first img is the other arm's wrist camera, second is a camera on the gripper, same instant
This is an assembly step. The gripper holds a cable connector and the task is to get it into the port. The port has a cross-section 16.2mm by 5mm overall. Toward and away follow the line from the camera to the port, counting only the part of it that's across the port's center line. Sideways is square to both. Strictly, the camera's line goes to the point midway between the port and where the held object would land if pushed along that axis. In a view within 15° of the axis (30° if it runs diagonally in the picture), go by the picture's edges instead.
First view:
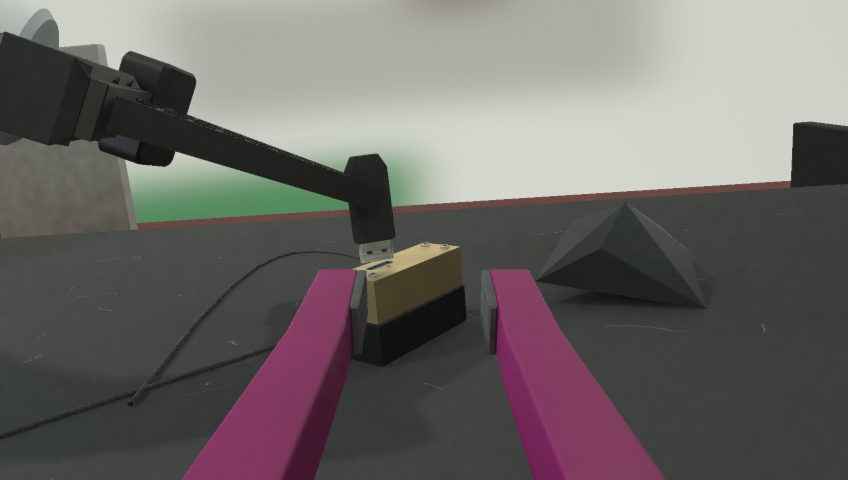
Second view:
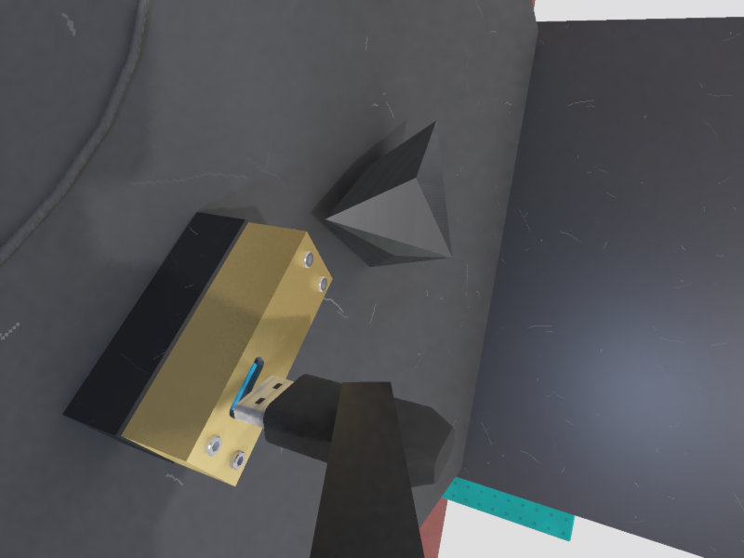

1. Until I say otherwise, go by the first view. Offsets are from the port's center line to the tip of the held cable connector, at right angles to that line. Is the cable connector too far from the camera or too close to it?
Too close to the camera, by 1 mm.
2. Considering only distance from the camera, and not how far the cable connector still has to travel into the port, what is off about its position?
It is too close to the camera
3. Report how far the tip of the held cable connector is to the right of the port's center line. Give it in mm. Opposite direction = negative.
-1
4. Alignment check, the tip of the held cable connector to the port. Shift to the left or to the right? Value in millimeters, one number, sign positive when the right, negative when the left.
1
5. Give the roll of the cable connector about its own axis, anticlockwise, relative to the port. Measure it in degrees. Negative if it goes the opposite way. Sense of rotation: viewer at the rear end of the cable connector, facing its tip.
-36
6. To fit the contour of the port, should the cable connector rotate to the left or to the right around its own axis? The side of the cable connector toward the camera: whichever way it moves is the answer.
right
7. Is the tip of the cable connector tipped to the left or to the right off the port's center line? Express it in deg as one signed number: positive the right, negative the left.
2
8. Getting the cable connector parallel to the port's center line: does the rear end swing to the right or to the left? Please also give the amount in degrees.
2° right
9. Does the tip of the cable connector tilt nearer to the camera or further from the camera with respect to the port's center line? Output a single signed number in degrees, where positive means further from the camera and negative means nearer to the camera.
-1
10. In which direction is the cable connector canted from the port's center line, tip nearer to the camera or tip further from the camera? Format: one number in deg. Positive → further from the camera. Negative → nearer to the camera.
-1
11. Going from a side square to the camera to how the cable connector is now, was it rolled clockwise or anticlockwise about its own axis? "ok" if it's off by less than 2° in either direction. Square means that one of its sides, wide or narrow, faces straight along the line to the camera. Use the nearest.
anticlockwise
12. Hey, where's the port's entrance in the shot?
[379, 265]
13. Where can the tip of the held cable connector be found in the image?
[377, 260]
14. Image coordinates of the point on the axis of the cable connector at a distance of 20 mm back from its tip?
[371, 218]
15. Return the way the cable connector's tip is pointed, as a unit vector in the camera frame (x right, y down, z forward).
[0.11, 0.97, 0.20]
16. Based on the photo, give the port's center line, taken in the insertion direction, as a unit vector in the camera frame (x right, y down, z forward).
[0.08, 0.97, 0.23]
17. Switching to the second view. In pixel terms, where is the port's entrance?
[247, 387]
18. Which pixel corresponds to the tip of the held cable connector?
[254, 396]
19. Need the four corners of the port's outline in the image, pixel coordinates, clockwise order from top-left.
[257, 354], [265, 362], [236, 421], [227, 414]
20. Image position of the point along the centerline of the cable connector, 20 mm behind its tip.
[324, 417]
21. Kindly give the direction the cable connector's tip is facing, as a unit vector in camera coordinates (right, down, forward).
[-0.90, -0.15, 0.42]
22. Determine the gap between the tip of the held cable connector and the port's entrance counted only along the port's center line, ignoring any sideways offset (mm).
3
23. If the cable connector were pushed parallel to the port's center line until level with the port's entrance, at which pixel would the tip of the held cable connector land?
[244, 393]
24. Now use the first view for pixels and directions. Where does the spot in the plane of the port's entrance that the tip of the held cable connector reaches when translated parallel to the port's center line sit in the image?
[377, 266]
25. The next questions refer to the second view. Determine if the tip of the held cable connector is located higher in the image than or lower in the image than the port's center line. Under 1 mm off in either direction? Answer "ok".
lower
